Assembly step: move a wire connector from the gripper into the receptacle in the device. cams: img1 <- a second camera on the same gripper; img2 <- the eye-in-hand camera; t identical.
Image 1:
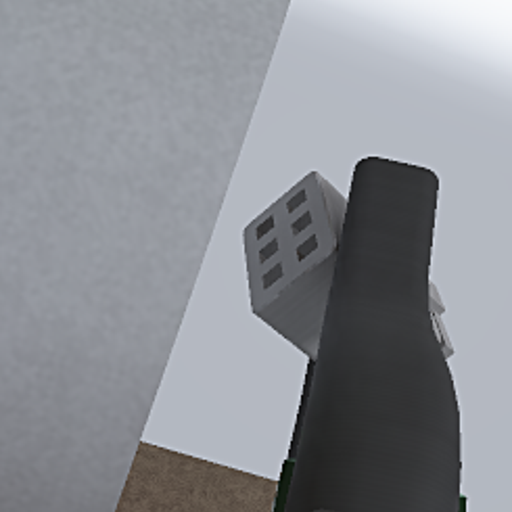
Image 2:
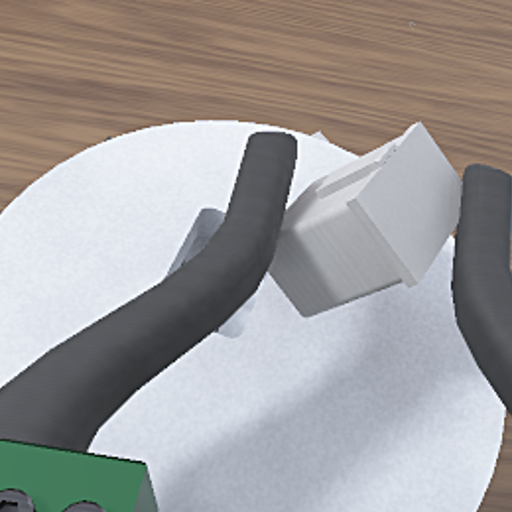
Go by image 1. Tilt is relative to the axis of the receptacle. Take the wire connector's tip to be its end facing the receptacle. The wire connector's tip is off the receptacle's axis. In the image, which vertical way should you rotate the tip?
Down

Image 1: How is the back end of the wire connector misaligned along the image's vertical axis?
Tilted down

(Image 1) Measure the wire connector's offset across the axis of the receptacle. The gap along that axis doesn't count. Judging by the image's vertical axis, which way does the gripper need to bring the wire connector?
Up

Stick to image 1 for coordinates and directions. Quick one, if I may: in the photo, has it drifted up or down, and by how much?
Down, 7 mm

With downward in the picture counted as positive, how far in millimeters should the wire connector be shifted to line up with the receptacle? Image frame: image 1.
-7 mm

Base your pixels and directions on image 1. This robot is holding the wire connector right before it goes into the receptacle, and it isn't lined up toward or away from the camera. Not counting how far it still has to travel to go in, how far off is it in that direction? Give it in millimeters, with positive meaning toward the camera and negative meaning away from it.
-11 mm

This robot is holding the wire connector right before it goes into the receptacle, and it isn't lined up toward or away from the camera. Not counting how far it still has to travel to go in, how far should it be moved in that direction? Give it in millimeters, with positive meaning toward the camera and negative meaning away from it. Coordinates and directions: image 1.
+11 mm

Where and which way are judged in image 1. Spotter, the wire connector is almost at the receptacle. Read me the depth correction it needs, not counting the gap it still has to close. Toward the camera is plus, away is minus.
+11 mm

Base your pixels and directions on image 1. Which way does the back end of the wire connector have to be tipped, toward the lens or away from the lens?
Toward the lens

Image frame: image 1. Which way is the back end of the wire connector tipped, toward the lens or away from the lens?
Away from the lens

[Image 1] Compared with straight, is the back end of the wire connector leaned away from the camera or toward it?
Away from the camera
